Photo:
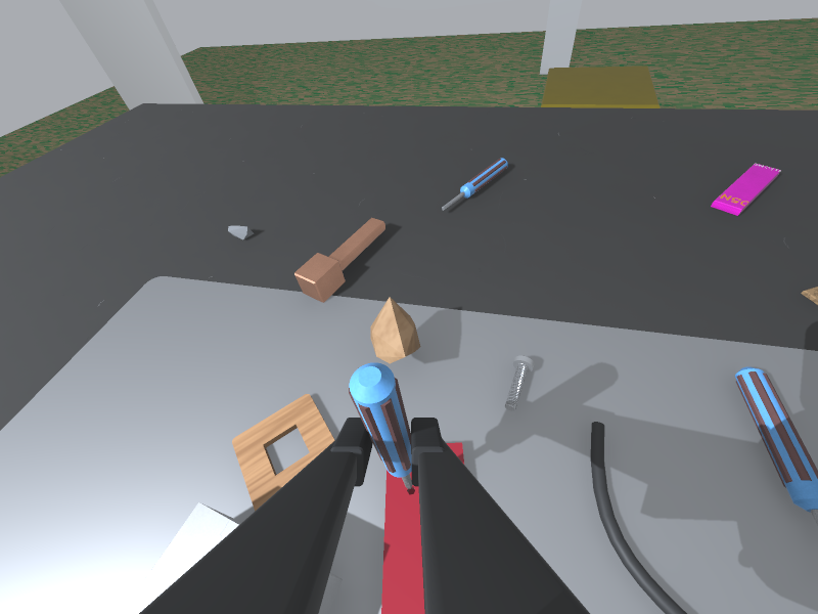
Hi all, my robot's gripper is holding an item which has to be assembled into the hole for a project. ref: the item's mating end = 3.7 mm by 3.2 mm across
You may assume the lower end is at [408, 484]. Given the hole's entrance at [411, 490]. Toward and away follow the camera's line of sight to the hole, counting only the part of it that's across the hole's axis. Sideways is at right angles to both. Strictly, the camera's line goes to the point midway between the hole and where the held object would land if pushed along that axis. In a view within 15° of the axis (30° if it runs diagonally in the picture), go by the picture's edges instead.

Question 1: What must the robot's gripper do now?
It's lined up and straight, so push it straight in.
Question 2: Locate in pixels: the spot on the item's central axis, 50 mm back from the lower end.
[394, 445]
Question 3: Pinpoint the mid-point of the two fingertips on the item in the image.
[391, 433]
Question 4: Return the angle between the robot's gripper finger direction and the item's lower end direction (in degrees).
43 degrees
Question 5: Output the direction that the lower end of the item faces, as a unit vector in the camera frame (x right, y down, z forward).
[0.10, 0.66, 0.75]
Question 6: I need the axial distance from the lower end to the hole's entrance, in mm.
9.3 mm
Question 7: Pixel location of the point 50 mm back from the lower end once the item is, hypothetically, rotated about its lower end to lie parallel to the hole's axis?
[394, 444]
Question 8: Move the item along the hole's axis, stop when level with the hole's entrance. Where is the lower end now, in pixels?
[410, 490]
